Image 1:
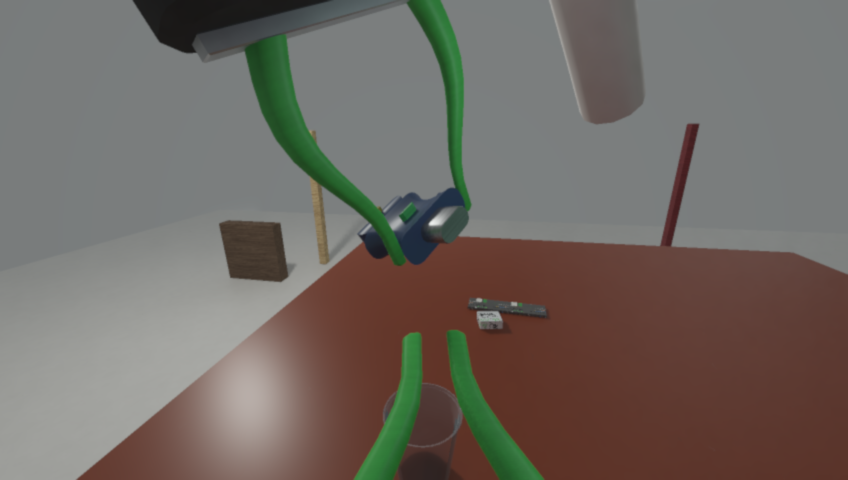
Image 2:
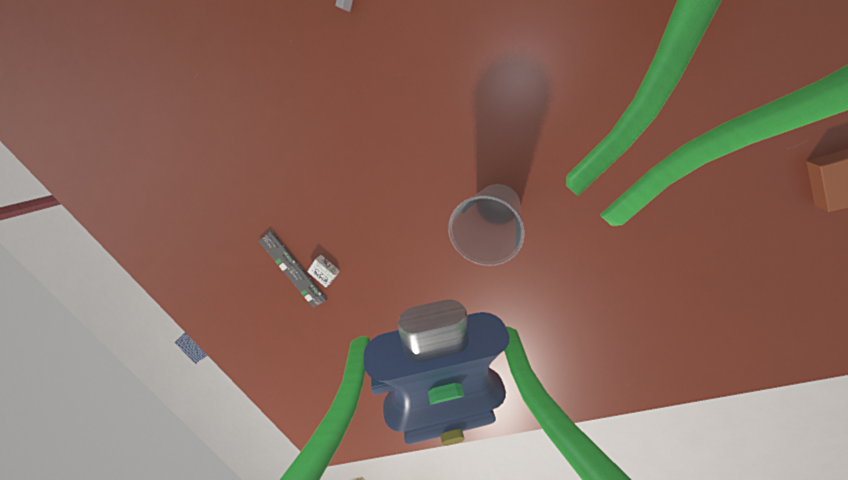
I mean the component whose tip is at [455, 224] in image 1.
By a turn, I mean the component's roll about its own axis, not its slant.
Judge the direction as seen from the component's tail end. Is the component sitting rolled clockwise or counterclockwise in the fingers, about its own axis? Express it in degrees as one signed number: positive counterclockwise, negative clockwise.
-8
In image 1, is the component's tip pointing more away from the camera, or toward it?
Toward
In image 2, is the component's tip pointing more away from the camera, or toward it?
Toward
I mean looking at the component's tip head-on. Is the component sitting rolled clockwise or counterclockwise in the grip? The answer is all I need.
Counterclockwise
